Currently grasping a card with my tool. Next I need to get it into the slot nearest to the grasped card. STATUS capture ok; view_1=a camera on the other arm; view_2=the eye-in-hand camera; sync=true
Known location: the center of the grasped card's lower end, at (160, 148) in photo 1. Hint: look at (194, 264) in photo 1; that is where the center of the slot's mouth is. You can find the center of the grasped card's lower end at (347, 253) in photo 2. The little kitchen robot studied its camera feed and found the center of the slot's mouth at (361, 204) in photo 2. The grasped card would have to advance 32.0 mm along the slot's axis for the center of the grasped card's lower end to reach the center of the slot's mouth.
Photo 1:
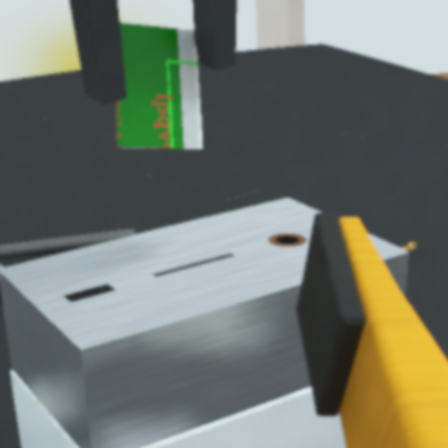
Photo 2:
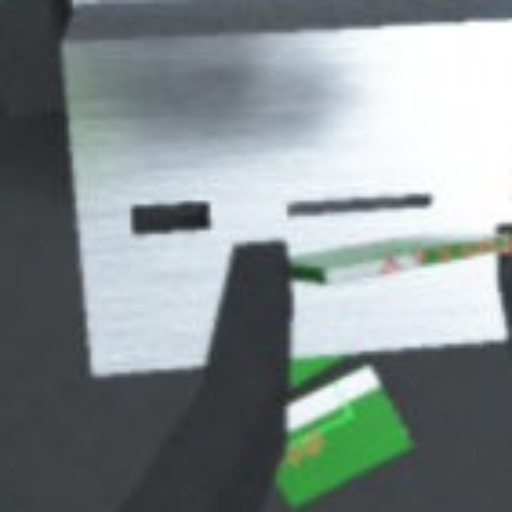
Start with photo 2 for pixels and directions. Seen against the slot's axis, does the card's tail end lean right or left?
right
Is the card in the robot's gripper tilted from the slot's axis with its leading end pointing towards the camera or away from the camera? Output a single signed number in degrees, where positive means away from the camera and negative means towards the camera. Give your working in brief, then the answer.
Leading end at (347, 253)
30 mm back along its center line: (415, 258)
If it were straight, that would be at (374, 345)
The difference has a component of 61.3 px towards the camera
At about 7.59 px/mm, that's 61.3 / 7.59 = 8.1 mm
Its tail end leans asin(8.1 / 30) = 16° that way, so its leading end points away from the camera
So: 16
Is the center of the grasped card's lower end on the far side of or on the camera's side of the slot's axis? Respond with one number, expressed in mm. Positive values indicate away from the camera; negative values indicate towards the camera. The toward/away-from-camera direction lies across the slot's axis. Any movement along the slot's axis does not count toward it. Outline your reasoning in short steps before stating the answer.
Photo 2: leading end at (347, 253), slot at (361, 204)
Photo 1: leading end at (160, 148), slot at (194, 264)
Let g be the gap along the axis, d the offset away from photo 2's camera, and s the offset to the right in photo 2
s ≈ -4.2 mm
In photo 2 it looks 5.8 mm out along the axis: 0.35 g + 0.94 d + 0.02 s = 5.8
In photo 1 it looks 29.9 mm out along the axis: 0.92 g - 0.28 d + 0.28 s = 29.9
Solving: g = 32.1 mm, d = -5.7 mm
So: -5.7
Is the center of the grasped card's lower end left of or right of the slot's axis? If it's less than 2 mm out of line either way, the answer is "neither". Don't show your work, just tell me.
left
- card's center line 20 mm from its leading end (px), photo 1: (156, 71)
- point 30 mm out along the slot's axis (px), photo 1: (189, 155)
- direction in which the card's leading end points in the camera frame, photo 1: [0.05, 1.00, 0.08]
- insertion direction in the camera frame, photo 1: [0.07, 0.89, 0.45]
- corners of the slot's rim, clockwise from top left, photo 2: (286, 202), (434, 192), (434, 207), (286, 217)
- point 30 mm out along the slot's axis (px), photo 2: (385, 275)
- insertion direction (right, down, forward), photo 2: [-0.20, -0.29, 0.94]
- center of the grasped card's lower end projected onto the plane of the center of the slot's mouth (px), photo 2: (326, 180)
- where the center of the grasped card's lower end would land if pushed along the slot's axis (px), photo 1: (167, 264)
